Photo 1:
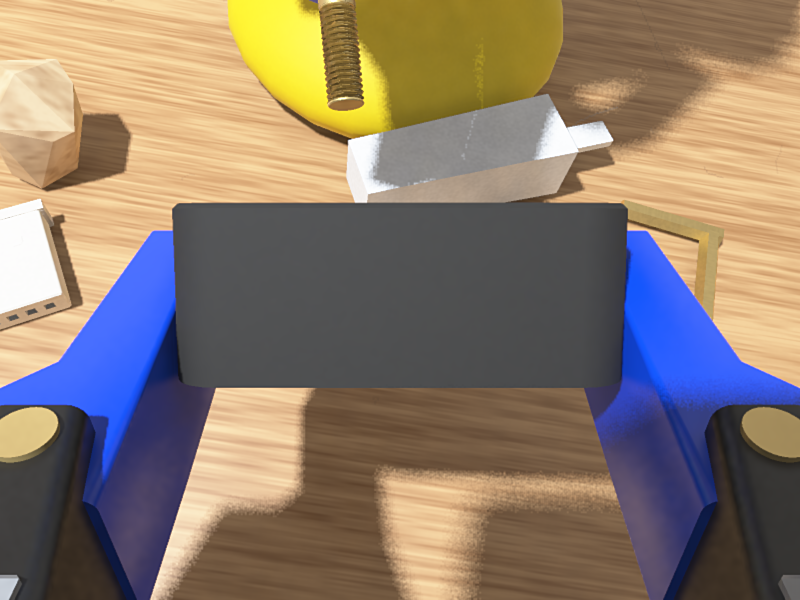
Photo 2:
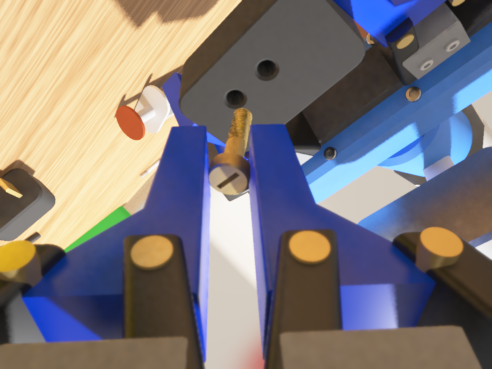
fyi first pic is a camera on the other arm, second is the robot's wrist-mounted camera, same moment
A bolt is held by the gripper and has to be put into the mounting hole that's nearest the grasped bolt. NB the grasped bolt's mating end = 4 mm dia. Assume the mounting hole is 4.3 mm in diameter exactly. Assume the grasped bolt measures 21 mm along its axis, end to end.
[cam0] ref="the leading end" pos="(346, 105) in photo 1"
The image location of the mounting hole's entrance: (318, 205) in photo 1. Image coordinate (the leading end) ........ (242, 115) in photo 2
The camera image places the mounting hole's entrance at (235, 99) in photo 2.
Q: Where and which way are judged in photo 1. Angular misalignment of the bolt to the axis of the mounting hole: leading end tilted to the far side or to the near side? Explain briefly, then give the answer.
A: Leading end at (346, 105)
10 mm back along its center line: (337, 11)
If it were straight, that would be at (345, 5)
The difference has a component of 4.3 px to the far side
At about 2.91 px/mm, that's 4.3 / 2.91 = 1.5 mm
Its back end leans asin(1.5 / 10) = 9° that way, so its leading end points to the near side
Final answer: Near side
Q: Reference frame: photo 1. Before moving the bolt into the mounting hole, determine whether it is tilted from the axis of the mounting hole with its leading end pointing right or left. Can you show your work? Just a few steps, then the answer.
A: Leading end at (346, 105)
10 mm back along its center line: (337, 11)
If it were straight, that would be at (345, 5)
The difference has a component of 7.6 px left
At about 9.67 px/mm, that's 7.6 / 9.67 = 0.8 mm
Its back end leans asin(0.8 / 10) = 5° that way, so its leading end points right
Final answer: Right
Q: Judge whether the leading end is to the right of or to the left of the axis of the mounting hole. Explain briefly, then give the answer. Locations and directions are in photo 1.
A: Leading end at (346, 105), mounting hole at (318, 205)
Gap along the axis ≈ 10.4 mm
Pushed straight in, it lands at (347, 205)
Its miss has a component of 28.8 px right
Scale that way ≈ 9.51 px/mm
Offset = 28.8 / 9.51 = 3.0 mm
Final answer: Right
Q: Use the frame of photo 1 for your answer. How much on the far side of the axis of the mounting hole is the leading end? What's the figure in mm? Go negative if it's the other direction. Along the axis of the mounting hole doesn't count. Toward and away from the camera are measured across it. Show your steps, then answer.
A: Photo 1: leading end at (346, 105), mounting hole at (318, 205)
Photo 2: leading end at (242, 115), mounting hole at (235, 99)
Let g be the gap along the axis, d the offset away from photo 1's camera, and s the offset to the right in photo 1
s ≈ 3.0 mm
In photo 1 it looks 10.4 mm out along the axis: 1.0 g - 0.02 d = 10.4
In photo 2 it looks 1.5 mm across the axis (right is positive): -0.77 d + 0.64 s = 1.5
Solving: g = 10.4 mm, d = 0.5 mm
Final answer: +0.5
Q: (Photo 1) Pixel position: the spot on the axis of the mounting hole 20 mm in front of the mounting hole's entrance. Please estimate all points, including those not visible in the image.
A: (315, 7)
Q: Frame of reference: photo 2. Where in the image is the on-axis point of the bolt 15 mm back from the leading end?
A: (232, 160)
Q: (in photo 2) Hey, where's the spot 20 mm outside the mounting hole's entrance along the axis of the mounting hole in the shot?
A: (237, 155)
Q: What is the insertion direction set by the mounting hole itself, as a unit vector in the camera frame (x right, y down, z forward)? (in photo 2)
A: [-0.04, -0.71, 0.71]
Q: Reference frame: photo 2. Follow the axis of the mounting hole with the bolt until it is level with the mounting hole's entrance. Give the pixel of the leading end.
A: (241, 88)
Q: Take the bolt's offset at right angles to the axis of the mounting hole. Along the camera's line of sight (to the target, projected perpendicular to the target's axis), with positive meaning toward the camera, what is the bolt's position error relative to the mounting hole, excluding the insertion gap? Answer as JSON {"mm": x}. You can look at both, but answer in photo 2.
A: {"mm": 2.7}
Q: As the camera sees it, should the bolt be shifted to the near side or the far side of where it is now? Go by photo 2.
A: the far side
